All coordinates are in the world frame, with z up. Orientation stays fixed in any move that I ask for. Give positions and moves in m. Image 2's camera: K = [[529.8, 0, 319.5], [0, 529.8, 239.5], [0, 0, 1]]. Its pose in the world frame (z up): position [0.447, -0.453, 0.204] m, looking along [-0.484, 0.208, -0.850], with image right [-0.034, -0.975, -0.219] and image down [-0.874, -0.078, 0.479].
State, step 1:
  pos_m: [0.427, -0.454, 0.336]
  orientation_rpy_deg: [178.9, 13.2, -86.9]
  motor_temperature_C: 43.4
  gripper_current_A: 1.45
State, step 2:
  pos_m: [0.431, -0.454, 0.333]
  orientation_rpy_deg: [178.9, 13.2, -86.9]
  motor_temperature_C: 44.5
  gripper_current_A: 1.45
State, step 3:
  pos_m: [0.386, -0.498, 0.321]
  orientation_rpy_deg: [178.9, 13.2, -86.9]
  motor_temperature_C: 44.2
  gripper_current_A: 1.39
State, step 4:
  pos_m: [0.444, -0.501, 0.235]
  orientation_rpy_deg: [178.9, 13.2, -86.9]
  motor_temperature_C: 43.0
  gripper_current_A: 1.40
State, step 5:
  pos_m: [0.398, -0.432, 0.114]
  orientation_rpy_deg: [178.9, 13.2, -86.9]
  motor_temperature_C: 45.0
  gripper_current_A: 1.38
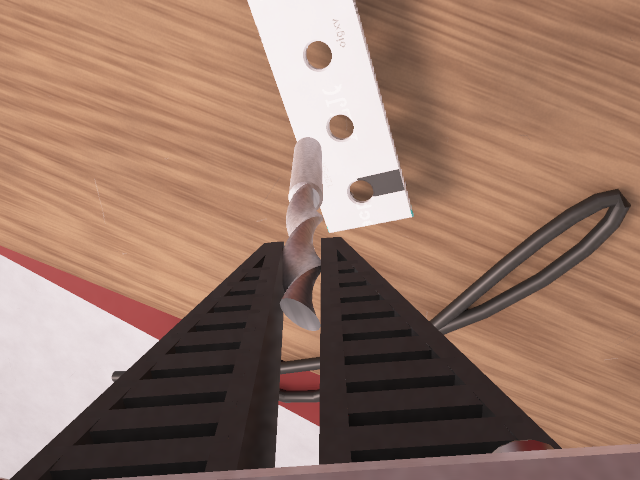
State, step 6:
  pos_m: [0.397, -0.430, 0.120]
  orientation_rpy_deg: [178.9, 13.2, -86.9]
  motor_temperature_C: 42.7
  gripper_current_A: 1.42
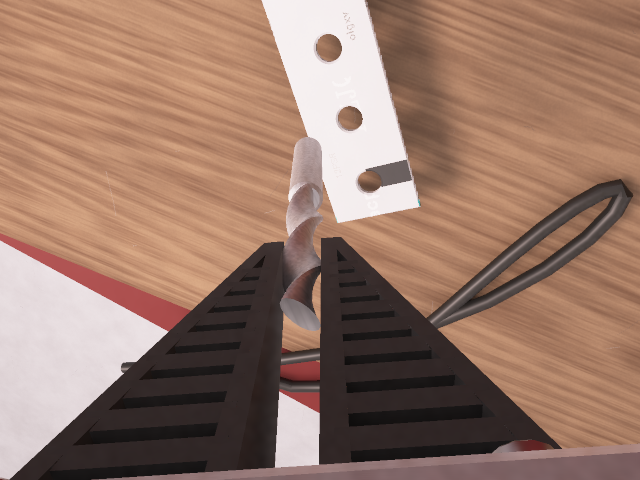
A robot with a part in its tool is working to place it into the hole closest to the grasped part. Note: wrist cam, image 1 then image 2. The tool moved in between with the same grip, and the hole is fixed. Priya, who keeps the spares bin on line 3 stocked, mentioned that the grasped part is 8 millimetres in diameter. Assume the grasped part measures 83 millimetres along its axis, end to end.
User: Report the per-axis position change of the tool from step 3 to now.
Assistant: [0.011, 0.068, -0.201]
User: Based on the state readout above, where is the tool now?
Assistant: [0.397, -0.430, 0.120]
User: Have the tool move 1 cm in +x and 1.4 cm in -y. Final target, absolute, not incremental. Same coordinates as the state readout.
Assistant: [0.407, -0.444, 0.120]
